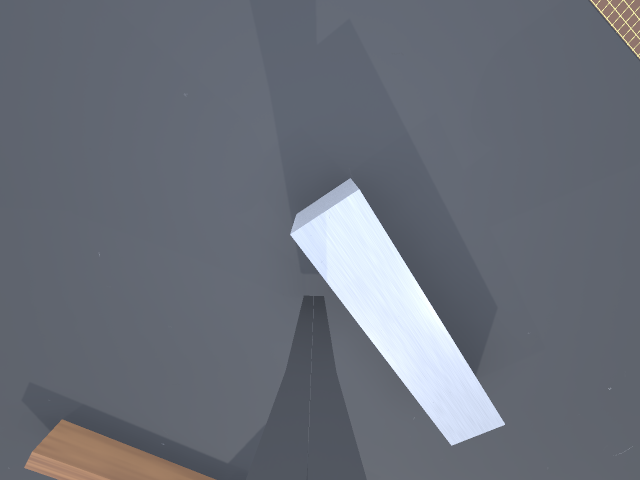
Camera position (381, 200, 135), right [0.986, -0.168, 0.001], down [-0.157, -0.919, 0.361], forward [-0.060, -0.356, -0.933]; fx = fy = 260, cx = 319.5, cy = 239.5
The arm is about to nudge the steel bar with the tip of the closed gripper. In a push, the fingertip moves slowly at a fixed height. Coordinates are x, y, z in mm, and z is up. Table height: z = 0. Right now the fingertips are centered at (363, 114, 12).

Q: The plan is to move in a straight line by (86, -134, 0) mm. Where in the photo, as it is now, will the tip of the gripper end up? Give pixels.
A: (462, 443)

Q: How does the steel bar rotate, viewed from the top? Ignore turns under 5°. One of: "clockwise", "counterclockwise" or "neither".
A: neither

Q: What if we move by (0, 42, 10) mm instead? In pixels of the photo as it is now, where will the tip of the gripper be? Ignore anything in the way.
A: (297, 246)

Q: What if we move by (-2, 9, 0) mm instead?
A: (307, 293)
